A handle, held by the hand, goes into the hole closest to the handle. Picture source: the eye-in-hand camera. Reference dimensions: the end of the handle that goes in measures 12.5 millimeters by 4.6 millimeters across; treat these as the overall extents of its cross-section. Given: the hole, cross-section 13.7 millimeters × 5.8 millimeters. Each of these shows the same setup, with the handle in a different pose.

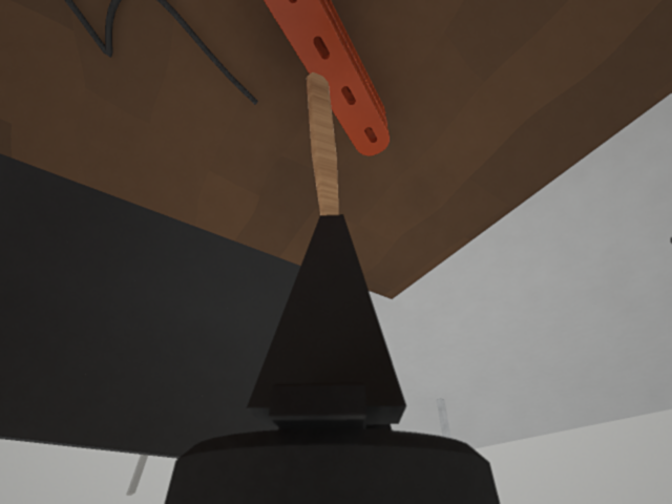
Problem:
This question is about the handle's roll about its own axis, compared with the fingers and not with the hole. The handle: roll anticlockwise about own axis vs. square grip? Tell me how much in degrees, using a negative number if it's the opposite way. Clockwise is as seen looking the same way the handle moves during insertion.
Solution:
-30

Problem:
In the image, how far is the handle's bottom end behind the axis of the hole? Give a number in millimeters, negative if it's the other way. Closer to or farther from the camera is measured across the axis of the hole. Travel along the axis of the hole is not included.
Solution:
+1.6
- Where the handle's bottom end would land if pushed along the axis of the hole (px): (321, 50)
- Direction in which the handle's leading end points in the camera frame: [-0.09, -0.91, 0.41]
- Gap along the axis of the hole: 39.1 mm

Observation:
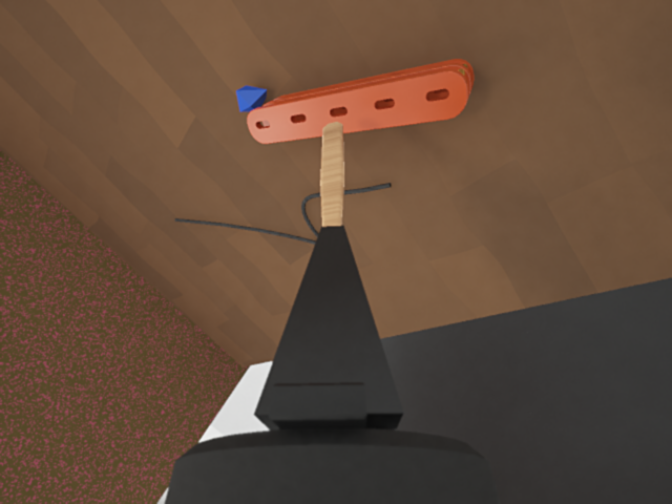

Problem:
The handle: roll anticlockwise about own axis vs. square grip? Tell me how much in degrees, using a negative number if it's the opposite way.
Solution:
+12

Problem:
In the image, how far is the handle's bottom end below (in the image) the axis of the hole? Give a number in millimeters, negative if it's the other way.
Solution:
-2.4
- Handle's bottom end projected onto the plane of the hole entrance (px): (351, 109)
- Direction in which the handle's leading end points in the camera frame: [0.00, -0.78, 0.63]
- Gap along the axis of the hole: 31.2 mm

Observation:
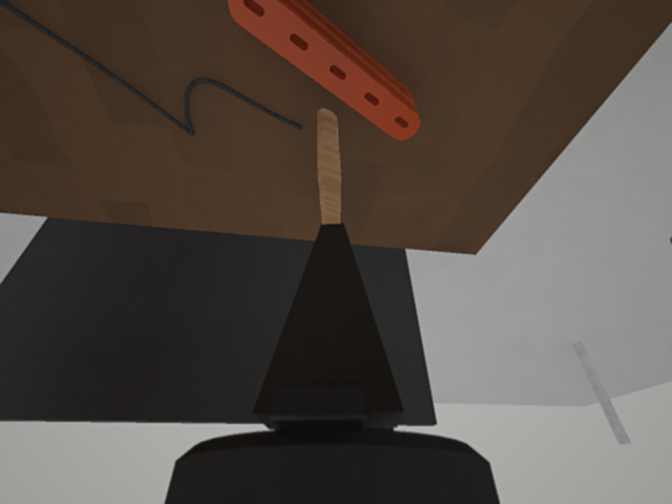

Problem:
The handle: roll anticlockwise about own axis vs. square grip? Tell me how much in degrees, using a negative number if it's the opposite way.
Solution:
-31

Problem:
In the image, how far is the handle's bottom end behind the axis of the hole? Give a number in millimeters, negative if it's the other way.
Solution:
-7.1
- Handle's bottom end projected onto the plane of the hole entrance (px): (327, 62)
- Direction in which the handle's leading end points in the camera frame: [-0.04, -0.83, 0.56]
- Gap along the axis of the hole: 65.3 mm

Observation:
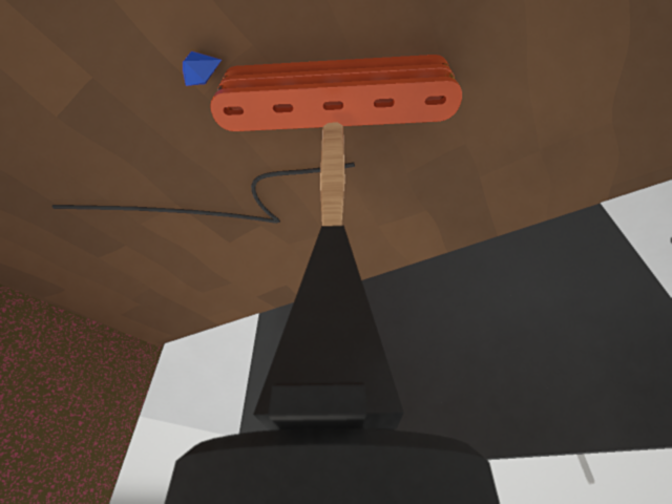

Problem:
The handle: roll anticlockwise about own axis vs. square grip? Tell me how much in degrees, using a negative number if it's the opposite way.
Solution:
0

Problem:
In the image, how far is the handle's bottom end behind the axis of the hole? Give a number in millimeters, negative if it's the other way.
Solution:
0.0
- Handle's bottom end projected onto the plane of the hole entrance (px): (333, 105)
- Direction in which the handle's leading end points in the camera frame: [0.00, -0.78, 0.63]
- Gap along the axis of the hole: 23.2 mm

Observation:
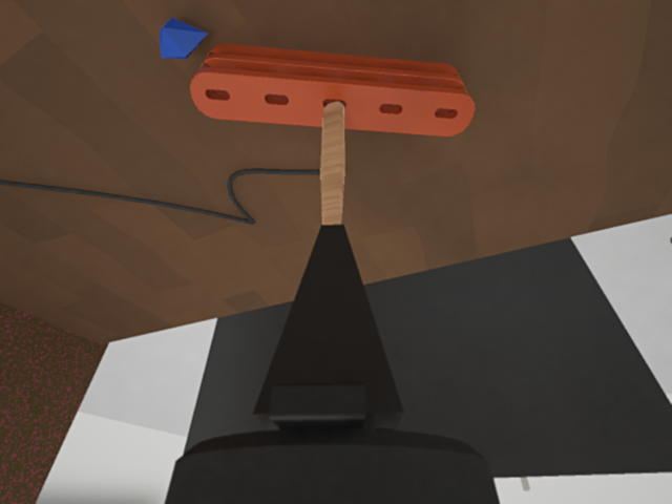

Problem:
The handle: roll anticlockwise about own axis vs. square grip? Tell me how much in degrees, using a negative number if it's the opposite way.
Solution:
+14

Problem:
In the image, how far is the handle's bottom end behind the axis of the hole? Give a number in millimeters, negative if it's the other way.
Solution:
-0.1
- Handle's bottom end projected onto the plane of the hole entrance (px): (333, 104)
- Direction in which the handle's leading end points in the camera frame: [0.00, -0.85, 0.52]
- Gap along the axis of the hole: 0.4 mm

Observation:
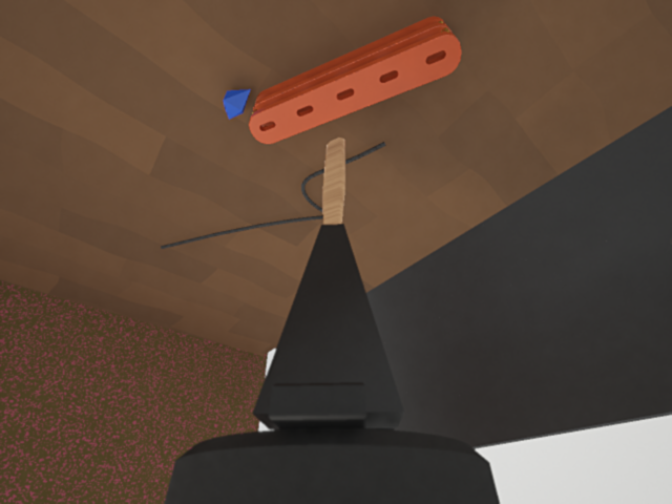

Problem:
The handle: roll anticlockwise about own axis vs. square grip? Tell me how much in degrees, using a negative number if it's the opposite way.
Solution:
+22

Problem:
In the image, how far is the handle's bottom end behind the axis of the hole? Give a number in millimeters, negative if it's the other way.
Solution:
+3.0
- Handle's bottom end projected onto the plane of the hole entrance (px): (334, 99)
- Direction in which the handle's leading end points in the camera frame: [0.02, -0.71, 0.71]
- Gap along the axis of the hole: 57.5 mm

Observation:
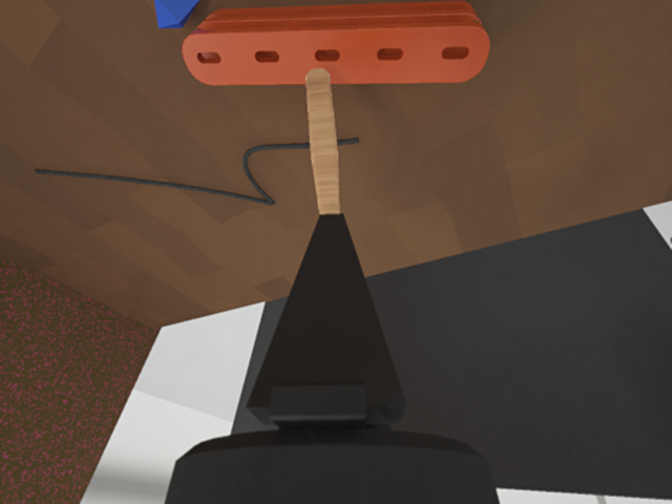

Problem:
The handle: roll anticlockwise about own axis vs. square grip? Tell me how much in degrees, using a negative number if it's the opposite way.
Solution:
+2

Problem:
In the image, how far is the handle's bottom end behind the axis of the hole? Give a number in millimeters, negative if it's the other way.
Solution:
+4.9
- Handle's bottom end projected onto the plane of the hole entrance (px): (319, 62)
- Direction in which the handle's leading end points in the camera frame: [-0.08, -0.92, 0.39]
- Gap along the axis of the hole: 10.2 mm

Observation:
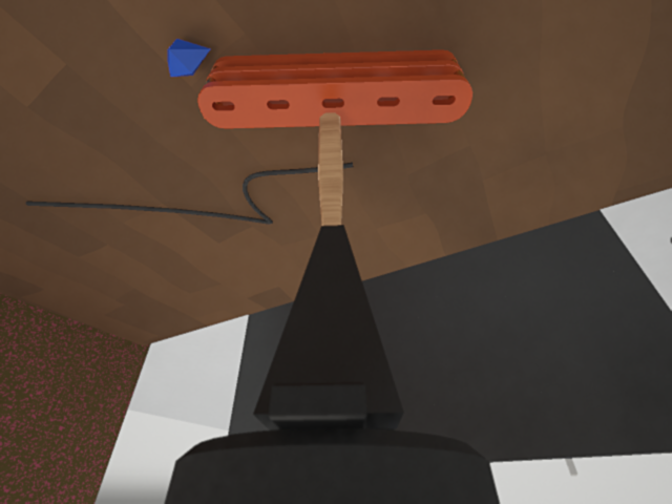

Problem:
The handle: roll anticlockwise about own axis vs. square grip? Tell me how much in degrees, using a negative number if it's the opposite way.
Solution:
0

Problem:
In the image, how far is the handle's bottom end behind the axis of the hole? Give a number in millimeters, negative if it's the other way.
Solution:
+3.1
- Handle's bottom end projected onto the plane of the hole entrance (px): (329, 108)
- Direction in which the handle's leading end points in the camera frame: [-0.02, -0.81, 0.58]
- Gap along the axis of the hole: 7.6 mm
